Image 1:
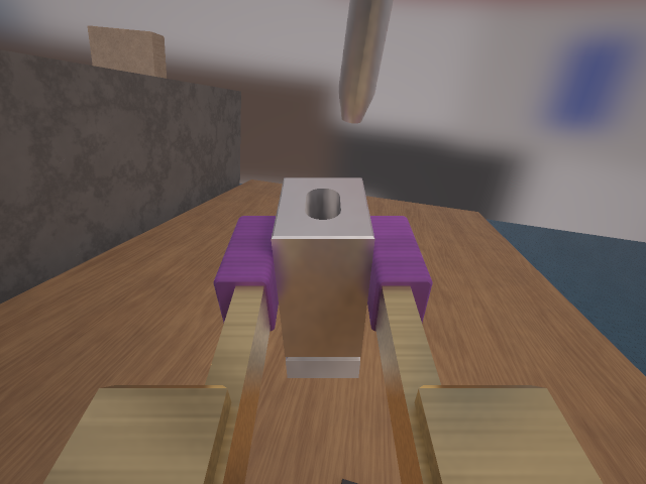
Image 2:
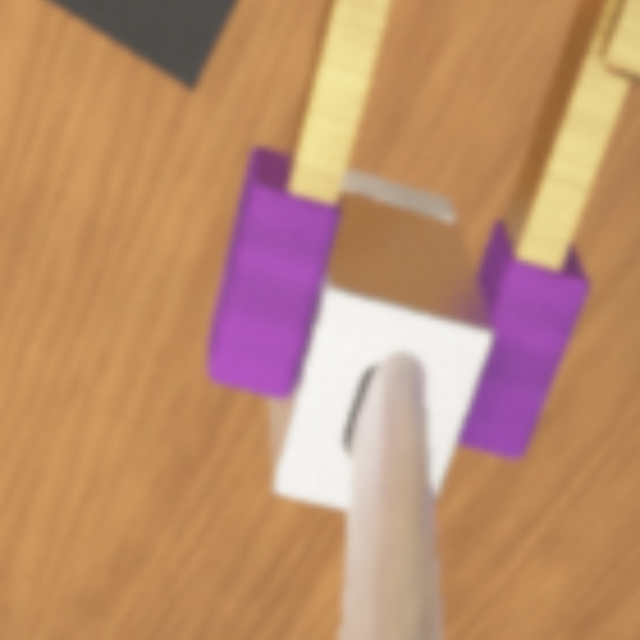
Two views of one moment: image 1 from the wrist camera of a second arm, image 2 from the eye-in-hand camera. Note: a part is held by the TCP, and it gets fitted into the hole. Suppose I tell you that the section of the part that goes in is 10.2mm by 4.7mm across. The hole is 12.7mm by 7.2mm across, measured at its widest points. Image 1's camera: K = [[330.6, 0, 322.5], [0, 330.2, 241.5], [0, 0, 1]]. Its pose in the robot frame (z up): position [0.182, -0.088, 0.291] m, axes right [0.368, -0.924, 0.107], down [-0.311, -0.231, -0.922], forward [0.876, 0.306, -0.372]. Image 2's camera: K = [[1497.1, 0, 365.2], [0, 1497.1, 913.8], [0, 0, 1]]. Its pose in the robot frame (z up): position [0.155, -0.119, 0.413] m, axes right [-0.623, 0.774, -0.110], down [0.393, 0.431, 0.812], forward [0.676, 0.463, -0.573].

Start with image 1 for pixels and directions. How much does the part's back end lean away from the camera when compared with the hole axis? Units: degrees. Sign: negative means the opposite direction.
-4

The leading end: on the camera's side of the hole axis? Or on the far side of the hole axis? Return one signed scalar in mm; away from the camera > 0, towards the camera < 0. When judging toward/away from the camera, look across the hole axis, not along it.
-10.8

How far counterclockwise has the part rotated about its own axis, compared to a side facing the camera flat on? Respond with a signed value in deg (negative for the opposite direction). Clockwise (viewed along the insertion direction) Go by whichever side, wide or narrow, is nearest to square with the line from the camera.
+2

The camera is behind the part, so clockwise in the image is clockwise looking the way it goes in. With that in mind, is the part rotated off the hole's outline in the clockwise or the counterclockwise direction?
It's rotated off in the clockwise direction.

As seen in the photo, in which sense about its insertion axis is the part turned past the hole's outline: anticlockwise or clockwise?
clockwise

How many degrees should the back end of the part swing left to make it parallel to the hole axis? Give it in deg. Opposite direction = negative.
+6

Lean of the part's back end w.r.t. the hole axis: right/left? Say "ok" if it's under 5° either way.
Right

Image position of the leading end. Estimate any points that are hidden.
(352, 115)

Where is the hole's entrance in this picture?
(322, 202)

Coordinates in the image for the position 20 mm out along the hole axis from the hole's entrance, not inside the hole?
(322, 100)

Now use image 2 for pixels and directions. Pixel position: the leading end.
(389, 390)

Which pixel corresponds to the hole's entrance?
(380, 416)

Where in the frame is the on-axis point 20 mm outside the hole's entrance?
(396, 500)

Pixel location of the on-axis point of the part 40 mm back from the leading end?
(389, 563)

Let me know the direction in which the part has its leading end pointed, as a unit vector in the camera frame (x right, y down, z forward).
[0.01, -0.60, 0.80]

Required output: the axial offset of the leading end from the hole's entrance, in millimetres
20.7 mm

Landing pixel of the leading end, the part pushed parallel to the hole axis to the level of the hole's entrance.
(373, 309)

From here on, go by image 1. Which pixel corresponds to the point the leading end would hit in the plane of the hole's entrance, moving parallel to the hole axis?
(345, 233)

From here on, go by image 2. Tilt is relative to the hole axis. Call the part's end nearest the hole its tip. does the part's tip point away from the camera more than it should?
yes

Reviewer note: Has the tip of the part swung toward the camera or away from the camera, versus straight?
The tip has swung 6° away from the camera.
